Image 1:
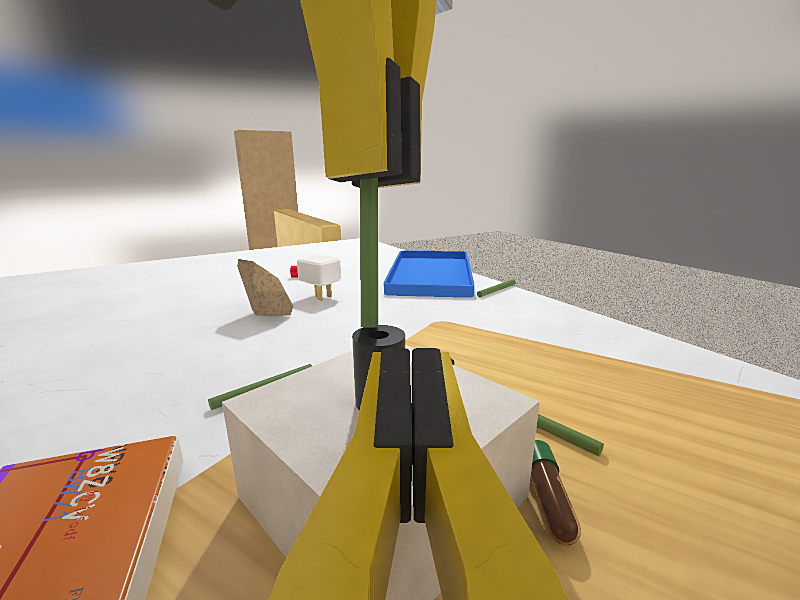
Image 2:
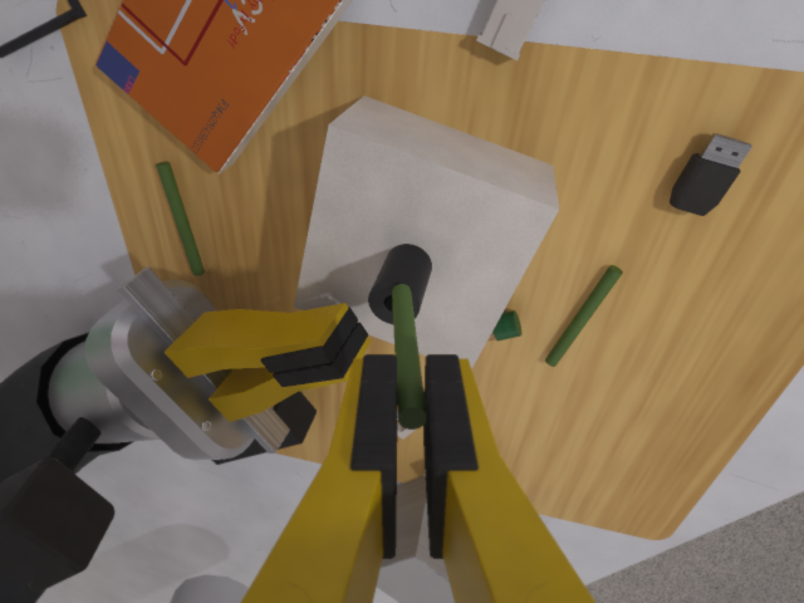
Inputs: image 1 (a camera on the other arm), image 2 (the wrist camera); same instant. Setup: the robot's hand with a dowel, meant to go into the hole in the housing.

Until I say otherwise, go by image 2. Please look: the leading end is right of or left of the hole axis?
Right
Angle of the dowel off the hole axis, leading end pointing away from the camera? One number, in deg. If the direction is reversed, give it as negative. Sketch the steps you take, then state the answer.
Leading end at (401, 292)
50 mm back along its center line: (409, 383)
If it were straight, that would be at (361, 399)
The difference has a component of 26.2 px toward the camera
At about 2.73 px/mm, that's 26.2 / 2.73 = 9.6 mm
Its rear end leans asin(9.6 / 50) = 11° that way, so its leading end points away from the camera
Answer: 11
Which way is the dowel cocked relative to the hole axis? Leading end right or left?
Left
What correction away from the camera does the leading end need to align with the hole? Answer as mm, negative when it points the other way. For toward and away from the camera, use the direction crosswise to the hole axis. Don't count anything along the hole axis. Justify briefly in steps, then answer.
Image 2: leading end at (401, 292), hole at (393, 303)
Image 1: leading end at (369, 326), hole at (378, 334)
Let g be the gap along the axis, d the offset away from image 2's camera, and s the offset to the right in image 2
s ≈ 1.1 mm
In image 2 it looks -4.5 mm out along the axis: 0.61 g + 0.79 d = -4.5
In image 1 it looks 3.1 mm out along the axis: 0.92 g - 0.3 d + 0.26 s = 3.1
Solving: g = 1.0 mm, d = -6.4 mm
Answer: 6.4
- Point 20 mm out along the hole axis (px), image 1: (377, 280)
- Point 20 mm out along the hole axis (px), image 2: (380, 339)
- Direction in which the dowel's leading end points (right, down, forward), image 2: [-0.04, -0.47, 0.88]
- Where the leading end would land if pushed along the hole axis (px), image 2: (402, 290)
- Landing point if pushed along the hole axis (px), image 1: (369, 328)
